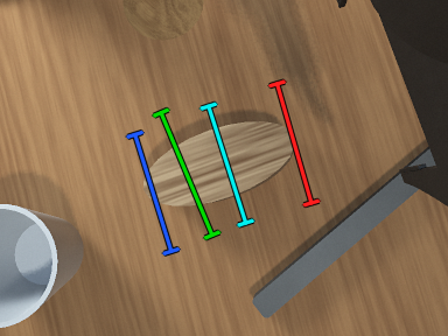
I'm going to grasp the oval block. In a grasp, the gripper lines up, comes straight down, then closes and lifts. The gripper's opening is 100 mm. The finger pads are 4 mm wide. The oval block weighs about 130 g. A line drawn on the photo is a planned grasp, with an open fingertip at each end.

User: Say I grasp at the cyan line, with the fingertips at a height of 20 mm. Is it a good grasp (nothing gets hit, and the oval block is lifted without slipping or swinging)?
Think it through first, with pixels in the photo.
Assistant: Open fingertips: (208, 106) and (245, 222)
Way in: clear.
The fingers overlap it by 23 mm from their tips.
Width at the pads: 53 mm
Once gripped, the pads press on it head-on.
Weight: about 130 g
Center of mass: (223, 164), 4 mm horizontally from the middle of where it's gripped
The pads can hold that.
Answer: Yes
